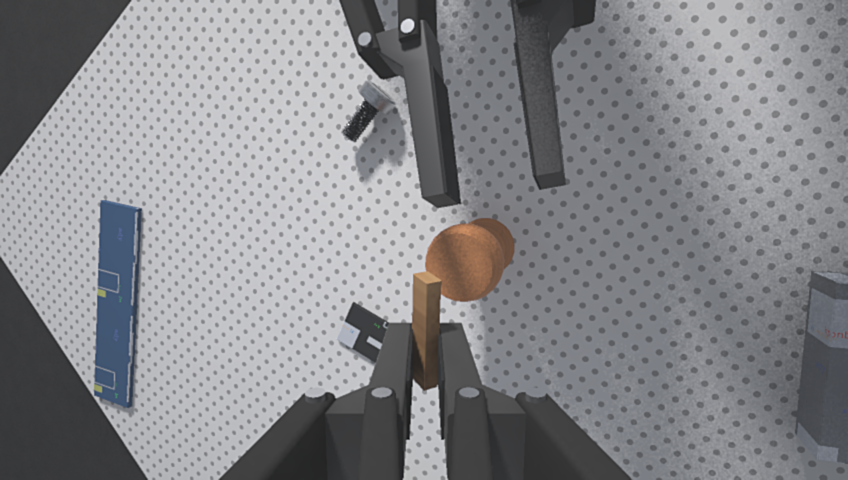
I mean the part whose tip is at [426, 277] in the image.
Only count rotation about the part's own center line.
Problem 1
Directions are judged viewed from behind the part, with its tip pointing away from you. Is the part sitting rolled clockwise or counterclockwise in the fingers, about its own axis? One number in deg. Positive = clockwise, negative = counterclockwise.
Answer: 29

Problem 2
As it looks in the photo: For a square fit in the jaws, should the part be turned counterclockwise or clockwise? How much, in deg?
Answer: Clockwise, 29 deg

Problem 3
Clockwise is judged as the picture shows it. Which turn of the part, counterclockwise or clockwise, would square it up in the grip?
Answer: Clockwise

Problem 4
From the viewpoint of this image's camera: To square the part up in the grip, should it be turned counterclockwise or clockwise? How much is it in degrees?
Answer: Clockwise, 29 deg
